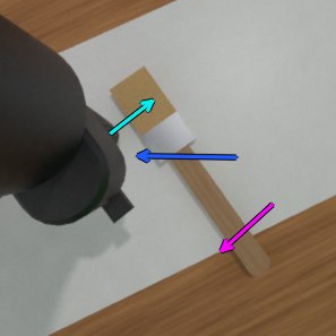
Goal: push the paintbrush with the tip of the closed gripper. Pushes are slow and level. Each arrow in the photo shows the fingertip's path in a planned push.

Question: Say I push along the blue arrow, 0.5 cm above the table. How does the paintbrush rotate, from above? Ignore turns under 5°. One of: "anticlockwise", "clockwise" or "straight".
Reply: straight
